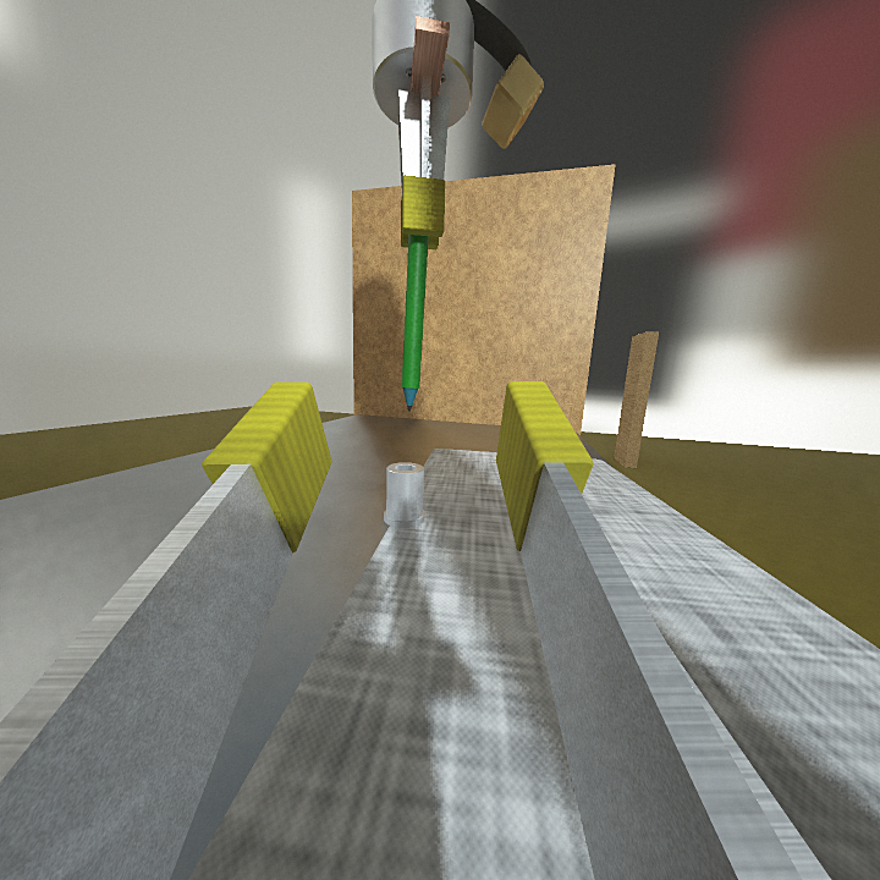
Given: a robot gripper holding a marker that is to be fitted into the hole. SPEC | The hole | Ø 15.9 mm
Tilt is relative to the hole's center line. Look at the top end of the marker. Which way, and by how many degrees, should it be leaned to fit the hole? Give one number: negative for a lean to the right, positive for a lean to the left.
+2°
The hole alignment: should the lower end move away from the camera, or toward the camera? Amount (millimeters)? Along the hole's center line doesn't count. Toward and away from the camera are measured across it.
Can't tell exactly from this view: somewhere between 9 mm toward and 5 mm away. I'd look again from closer, or from another side.
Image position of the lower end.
(409, 411)
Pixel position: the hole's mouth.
(405, 467)
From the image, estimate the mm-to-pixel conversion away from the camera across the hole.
0.4
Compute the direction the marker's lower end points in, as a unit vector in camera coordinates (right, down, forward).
[-0.07, 0.98, 0.17]
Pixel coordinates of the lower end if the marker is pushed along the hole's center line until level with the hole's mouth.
(407, 467)
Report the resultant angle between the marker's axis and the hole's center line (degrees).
2°
